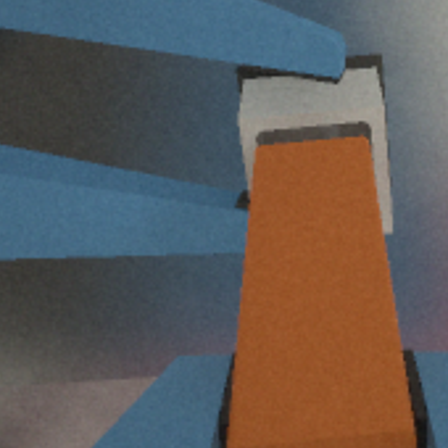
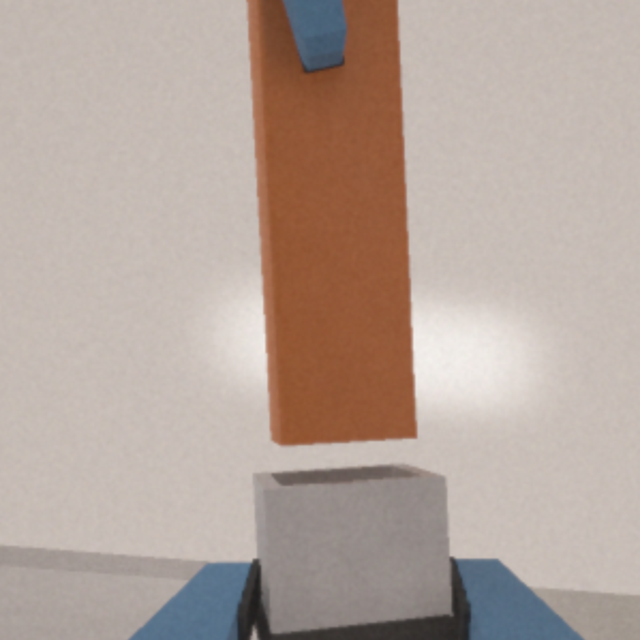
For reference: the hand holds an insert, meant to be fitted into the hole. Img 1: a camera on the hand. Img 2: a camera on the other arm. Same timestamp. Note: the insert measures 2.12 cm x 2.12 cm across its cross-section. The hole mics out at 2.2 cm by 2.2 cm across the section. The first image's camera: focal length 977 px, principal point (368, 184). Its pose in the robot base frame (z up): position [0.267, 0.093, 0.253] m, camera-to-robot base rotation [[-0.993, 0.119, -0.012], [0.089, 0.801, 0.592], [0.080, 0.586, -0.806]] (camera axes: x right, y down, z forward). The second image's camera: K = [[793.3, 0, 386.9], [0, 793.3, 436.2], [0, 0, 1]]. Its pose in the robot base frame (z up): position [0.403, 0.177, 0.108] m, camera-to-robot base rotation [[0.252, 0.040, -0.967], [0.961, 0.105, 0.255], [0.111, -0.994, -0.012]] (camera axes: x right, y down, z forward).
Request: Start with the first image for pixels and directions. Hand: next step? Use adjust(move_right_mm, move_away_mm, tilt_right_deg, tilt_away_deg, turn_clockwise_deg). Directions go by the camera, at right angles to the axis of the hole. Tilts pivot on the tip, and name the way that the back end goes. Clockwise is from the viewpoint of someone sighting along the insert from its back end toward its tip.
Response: adjust(0.4, 0.0, 0, 0, 0)

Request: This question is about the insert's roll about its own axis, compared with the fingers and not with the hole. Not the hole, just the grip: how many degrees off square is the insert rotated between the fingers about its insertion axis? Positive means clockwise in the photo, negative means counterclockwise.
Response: -5°

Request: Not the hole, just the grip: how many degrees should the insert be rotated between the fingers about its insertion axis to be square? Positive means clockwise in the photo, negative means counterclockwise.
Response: 5°
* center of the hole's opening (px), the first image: (318, 178)
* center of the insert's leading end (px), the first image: (316, 191)
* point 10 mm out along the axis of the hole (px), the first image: (319, 201)
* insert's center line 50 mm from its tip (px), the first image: (322, 350)
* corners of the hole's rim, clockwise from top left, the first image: (254, 131), (370, 120), (378, 221), (268, 232)
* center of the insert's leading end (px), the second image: (340, 439)
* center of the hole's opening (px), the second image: (341, 474)
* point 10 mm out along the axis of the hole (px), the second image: (338, 414)
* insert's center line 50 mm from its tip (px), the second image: (324, 128)
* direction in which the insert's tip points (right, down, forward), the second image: [0.05, 1.00, 0.05]
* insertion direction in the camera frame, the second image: [0.05, 1.00, 0.05]
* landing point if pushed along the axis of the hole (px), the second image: (342, 474)
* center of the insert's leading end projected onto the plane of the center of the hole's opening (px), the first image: (316, 178)
